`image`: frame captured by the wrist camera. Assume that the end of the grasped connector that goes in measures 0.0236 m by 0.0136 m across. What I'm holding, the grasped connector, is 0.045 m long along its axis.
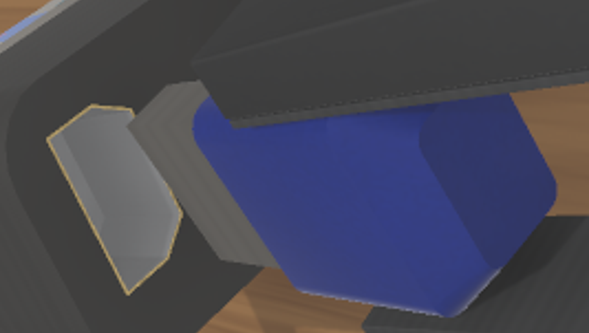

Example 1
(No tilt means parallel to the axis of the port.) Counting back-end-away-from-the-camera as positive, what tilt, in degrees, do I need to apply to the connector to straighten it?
7.4 degrees
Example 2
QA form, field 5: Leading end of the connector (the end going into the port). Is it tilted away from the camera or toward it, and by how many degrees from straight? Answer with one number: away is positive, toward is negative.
7.4°
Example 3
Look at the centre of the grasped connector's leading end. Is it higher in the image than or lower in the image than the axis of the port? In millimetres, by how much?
Higher, 2.9 mm
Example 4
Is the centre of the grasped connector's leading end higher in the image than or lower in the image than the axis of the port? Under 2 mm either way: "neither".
Higher
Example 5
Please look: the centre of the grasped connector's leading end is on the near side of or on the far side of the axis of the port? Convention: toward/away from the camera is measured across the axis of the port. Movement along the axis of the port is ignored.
Far side
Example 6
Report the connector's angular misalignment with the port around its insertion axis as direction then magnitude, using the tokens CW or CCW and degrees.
CCW 9.9
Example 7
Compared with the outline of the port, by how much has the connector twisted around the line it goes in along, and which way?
Anticlockwise, 9.9°.
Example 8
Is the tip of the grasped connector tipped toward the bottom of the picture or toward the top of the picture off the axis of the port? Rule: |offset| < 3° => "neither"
Up
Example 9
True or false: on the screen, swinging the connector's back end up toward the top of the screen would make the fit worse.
False
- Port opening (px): (123, 189)
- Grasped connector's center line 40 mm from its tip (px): (451, 165)
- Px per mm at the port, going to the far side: 5.6
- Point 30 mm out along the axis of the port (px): (294, 176)
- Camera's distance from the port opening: 15.1 cm
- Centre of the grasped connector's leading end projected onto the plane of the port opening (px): (159, 165)
